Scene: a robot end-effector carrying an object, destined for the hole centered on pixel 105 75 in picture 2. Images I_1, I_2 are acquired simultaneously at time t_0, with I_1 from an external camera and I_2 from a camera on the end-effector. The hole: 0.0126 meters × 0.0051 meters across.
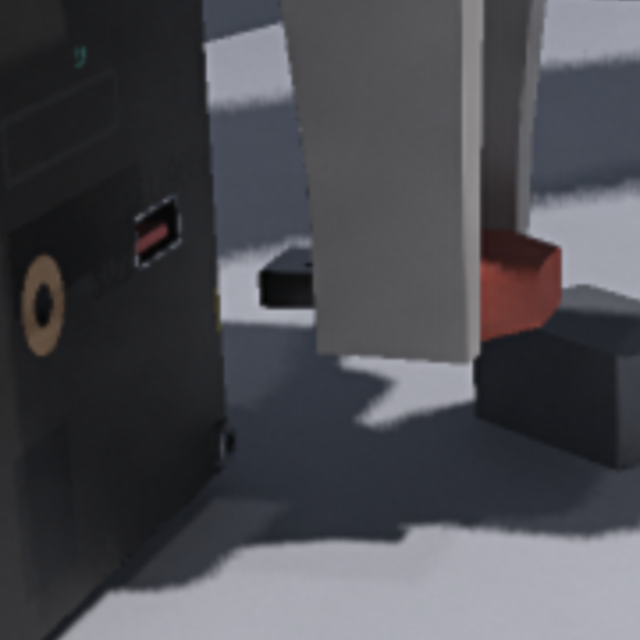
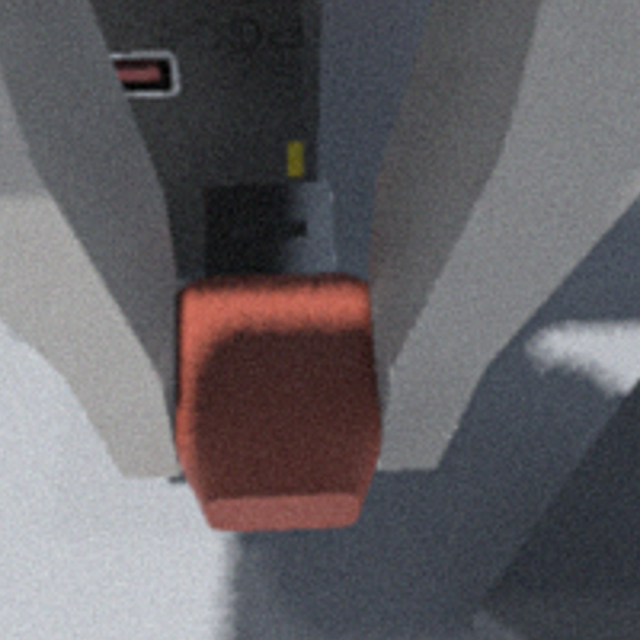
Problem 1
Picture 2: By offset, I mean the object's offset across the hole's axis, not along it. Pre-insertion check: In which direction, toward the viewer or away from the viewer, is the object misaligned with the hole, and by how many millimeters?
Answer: Away from the viewer, 7 mm

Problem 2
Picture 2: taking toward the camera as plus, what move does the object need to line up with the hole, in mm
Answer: +7 mm

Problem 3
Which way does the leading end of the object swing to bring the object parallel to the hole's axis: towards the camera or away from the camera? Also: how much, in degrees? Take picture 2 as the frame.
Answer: Towards, 1°

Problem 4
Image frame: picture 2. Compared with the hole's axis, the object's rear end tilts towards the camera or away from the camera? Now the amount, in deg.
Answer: Towards, 1°

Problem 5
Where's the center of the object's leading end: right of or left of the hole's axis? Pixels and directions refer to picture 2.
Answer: Right

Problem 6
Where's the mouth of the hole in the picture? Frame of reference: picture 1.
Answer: (157, 231)

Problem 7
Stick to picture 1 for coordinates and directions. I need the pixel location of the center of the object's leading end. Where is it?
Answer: (274, 276)

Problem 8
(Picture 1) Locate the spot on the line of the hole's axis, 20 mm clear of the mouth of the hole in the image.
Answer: (329, 238)

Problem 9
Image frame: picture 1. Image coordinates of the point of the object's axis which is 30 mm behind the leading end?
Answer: (524, 284)

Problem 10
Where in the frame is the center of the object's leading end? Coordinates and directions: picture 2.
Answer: (267, 196)

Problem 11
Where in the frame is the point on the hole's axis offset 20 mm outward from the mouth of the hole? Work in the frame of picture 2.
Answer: (98, 253)

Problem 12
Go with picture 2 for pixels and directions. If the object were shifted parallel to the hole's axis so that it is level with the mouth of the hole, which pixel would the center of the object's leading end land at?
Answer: (264, 128)

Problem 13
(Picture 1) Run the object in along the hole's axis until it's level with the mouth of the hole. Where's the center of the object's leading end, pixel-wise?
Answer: (207, 273)

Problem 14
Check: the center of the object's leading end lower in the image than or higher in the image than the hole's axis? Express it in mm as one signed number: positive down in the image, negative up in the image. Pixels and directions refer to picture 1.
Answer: 5
